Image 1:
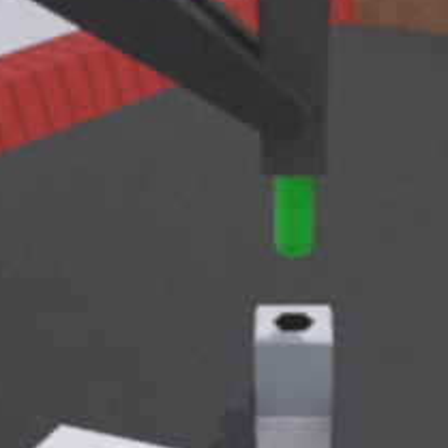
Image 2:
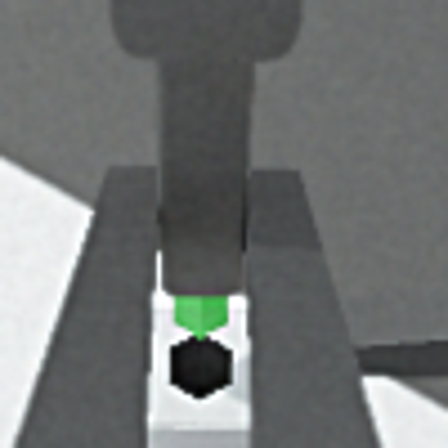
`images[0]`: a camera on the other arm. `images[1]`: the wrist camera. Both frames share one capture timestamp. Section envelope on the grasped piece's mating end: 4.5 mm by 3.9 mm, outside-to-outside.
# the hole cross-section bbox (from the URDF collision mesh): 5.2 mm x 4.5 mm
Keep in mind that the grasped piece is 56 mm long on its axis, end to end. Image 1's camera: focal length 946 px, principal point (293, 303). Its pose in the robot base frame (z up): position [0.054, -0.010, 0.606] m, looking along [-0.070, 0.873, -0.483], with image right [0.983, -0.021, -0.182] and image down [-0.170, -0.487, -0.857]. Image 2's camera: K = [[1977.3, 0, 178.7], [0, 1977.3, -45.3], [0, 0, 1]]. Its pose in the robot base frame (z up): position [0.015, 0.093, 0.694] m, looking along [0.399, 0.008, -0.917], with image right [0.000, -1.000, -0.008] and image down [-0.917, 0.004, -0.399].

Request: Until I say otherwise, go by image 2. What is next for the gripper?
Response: It's lined up and straight, so slide it straight in.
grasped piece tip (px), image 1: (293, 249)
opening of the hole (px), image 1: (293, 322)
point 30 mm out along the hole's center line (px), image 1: (293, 85)
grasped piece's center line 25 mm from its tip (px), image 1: (293, 37)
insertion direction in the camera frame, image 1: [0.00, 0.87, 0.49]
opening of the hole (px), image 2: (199, 366)
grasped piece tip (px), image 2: (200, 310)
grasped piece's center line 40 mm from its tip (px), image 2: (206, 3)
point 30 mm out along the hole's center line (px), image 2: (203, 178)
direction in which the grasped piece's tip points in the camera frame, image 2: [0.00, 0.56, 0.83]
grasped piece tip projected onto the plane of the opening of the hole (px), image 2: (199, 366)
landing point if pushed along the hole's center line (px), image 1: (293, 322)
